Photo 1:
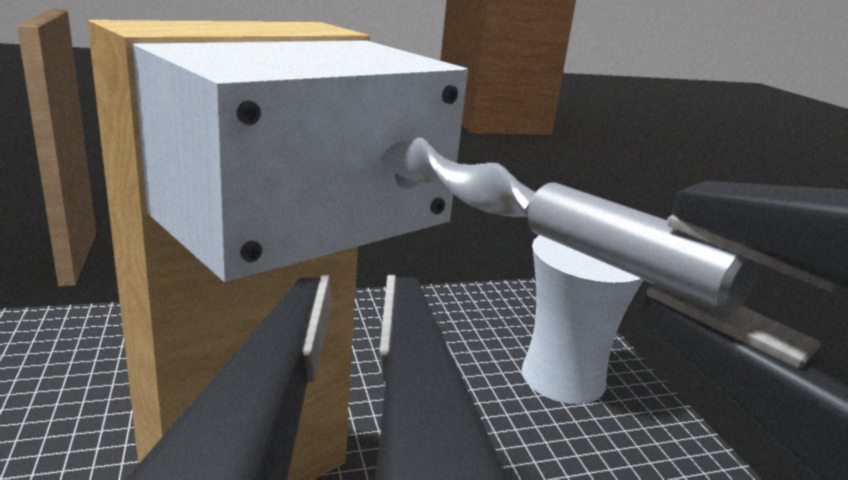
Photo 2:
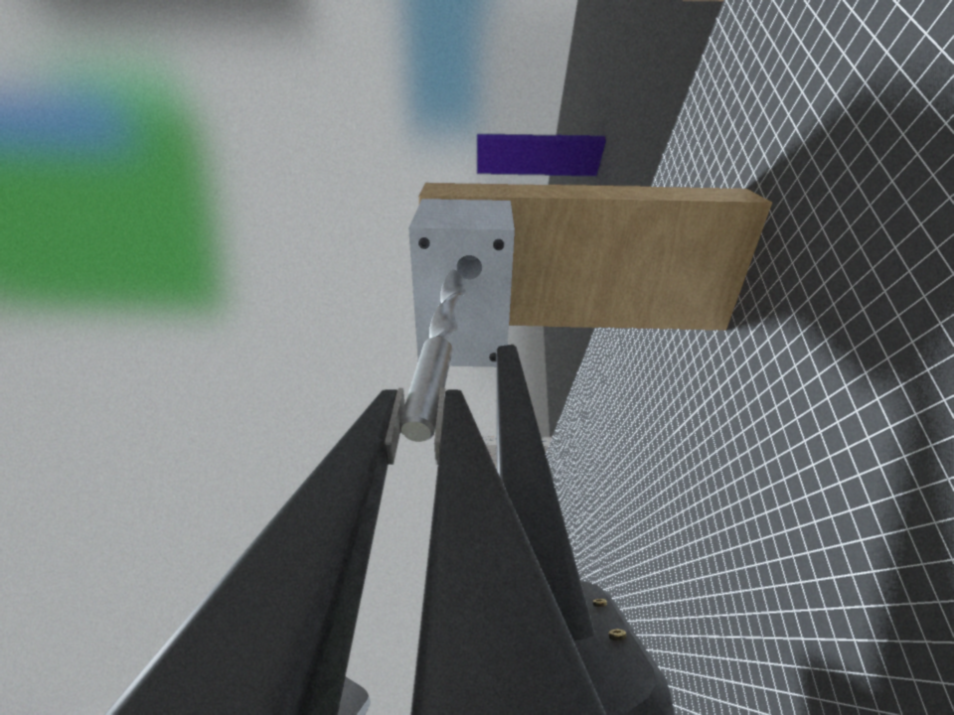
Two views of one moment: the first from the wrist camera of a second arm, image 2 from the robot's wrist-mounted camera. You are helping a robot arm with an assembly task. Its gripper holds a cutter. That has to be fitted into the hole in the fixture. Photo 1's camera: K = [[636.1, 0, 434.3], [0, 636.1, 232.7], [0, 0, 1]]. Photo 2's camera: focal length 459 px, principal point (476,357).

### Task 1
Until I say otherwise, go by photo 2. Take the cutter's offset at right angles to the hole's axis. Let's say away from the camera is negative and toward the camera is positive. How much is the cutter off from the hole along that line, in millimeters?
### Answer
-5.6 mm
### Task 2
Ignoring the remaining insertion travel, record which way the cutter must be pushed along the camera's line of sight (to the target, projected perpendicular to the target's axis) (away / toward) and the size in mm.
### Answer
Toward, 5.6 mm
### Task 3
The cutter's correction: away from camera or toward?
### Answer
Toward the camera.
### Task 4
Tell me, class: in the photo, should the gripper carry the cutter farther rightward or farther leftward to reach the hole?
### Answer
It should carry it farther rightward.
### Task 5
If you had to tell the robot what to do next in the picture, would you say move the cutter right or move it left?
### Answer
I'd say move it right.
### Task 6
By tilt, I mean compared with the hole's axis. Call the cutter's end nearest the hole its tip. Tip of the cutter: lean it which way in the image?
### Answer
Left
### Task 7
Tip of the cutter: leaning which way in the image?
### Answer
Right
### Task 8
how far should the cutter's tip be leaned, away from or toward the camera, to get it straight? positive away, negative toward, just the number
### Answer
+5°
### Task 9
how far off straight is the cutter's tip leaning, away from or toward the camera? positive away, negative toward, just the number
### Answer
-5°
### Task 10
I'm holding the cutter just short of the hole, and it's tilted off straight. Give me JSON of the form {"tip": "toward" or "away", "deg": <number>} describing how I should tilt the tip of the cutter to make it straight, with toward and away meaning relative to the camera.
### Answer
{"tip": "away", "deg": 5}
